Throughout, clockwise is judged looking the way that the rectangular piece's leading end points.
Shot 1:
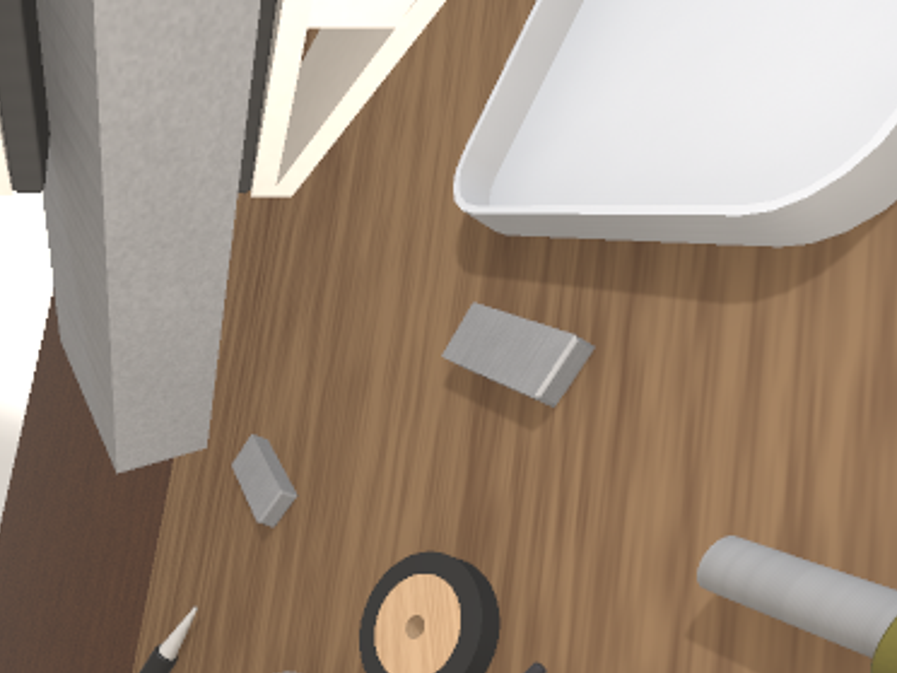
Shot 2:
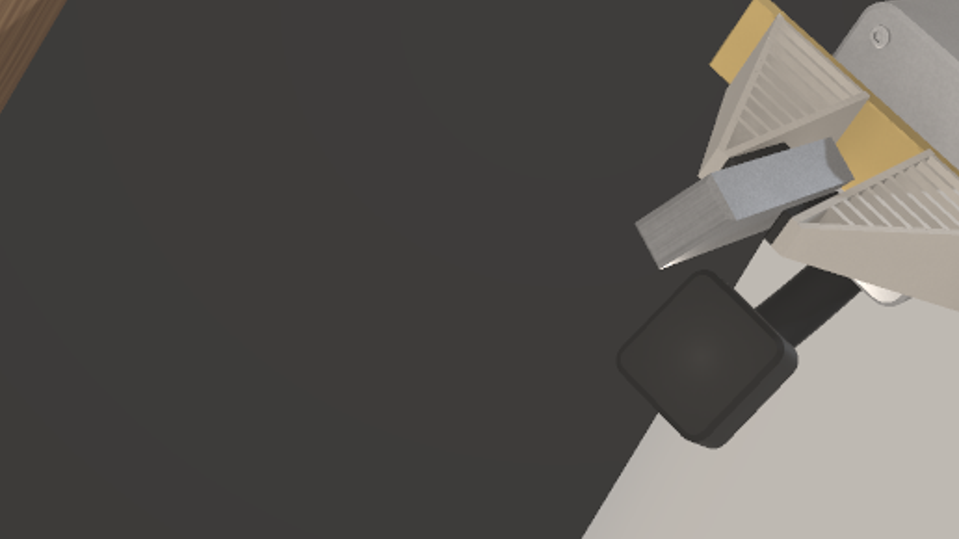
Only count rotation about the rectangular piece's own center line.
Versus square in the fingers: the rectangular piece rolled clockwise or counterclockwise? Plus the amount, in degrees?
counterclockwise, 20 degrees
